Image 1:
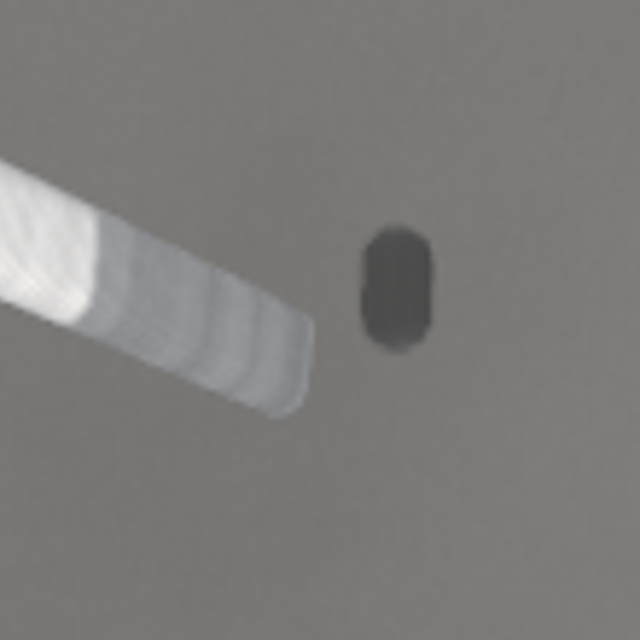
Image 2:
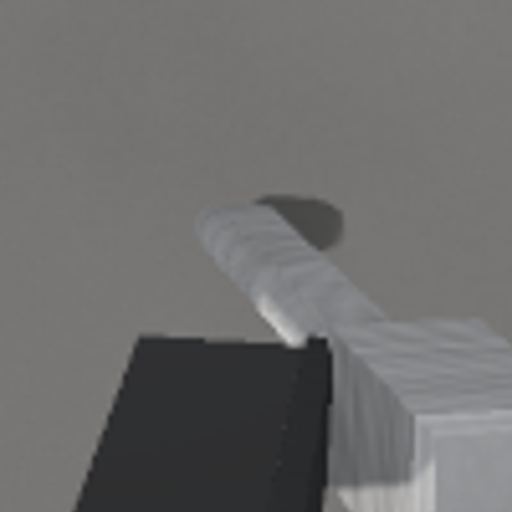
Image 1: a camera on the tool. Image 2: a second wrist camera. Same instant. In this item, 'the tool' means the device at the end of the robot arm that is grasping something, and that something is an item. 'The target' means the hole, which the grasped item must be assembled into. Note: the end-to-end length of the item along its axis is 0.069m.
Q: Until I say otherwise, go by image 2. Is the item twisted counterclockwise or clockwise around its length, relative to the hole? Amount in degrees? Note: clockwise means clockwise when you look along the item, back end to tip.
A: Counterclockwise, 3 deg
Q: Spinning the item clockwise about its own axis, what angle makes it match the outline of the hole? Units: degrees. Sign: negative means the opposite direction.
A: 3
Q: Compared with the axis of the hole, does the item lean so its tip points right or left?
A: Left
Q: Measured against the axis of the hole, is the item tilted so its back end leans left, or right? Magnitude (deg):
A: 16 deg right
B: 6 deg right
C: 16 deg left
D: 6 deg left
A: A
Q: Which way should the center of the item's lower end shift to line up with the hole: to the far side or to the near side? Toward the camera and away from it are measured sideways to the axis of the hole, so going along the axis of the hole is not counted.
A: Far side
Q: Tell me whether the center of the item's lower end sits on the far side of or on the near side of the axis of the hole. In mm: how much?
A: Near side, 3 mm
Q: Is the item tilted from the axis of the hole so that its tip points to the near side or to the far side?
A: Far side
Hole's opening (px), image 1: [395, 289]
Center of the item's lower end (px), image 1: [284, 361]
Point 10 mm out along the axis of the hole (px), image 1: [346, 297]
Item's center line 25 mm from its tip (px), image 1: [55, 255]
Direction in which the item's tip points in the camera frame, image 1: [0.36, 0.32, 0.87]
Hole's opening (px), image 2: [295, 225]
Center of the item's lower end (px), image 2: [237, 227]
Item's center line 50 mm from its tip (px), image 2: [408, 403]
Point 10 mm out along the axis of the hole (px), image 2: [284, 274]
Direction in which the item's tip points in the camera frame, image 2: [-0.36, -0.19, 0.91]
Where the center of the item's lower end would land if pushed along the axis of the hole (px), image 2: [251, 178]
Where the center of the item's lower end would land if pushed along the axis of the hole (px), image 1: [337, 348]
